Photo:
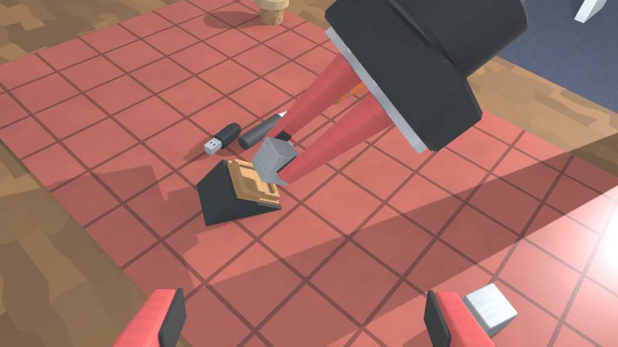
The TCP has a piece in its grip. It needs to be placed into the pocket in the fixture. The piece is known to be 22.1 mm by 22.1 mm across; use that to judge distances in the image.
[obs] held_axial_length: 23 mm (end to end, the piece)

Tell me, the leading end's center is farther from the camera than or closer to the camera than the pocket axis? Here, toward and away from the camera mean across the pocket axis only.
Closer
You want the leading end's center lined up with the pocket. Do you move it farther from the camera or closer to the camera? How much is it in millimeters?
Farther, 7.2 mm
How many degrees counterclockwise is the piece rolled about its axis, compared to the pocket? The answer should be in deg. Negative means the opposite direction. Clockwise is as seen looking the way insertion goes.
3.9
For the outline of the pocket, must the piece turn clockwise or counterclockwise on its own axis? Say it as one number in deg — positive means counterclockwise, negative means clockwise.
-3.9
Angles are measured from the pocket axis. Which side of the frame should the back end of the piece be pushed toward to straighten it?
Right
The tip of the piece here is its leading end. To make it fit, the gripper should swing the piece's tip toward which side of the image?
Left
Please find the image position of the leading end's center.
(269, 174)
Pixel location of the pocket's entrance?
(257, 177)
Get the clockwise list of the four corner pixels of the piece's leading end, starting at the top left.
(251, 162), (274, 167), (286, 186), (262, 182)
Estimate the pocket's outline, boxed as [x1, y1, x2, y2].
[238, 162, 275, 193]
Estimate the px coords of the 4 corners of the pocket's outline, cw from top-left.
(238, 162), (266, 169), (275, 193), (246, 187)
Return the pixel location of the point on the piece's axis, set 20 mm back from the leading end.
(283, 151)
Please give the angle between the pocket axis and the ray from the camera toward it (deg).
57.2°
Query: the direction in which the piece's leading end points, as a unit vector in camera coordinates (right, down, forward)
[-0.52, 0.76, 0.40]
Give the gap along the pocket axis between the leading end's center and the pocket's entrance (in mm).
12.8 mm
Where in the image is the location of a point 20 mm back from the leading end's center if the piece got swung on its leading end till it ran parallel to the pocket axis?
(284, 154)
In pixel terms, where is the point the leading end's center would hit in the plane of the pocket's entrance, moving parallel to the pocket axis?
(259, 186)
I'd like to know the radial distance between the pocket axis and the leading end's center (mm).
8.8 mm
